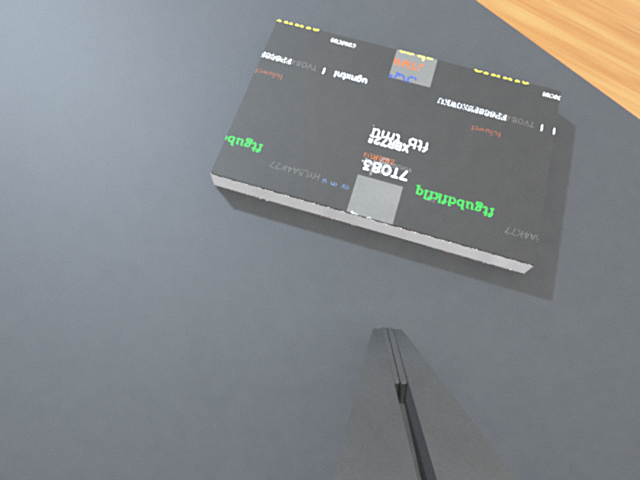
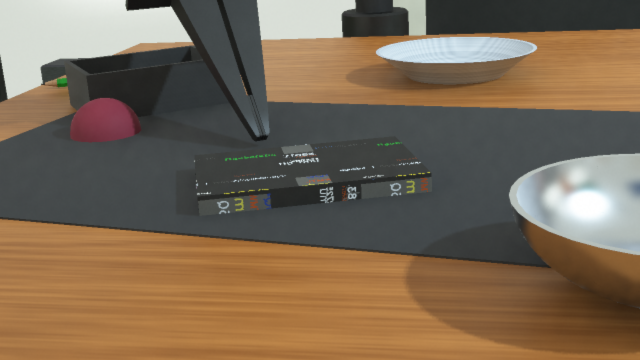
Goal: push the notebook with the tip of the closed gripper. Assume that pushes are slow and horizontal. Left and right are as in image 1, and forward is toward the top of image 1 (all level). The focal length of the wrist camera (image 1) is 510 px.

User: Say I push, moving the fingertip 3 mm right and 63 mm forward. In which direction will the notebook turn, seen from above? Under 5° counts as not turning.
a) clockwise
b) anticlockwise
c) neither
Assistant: c

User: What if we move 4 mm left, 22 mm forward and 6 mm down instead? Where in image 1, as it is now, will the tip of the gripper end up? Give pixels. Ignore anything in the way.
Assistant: (370, 282)
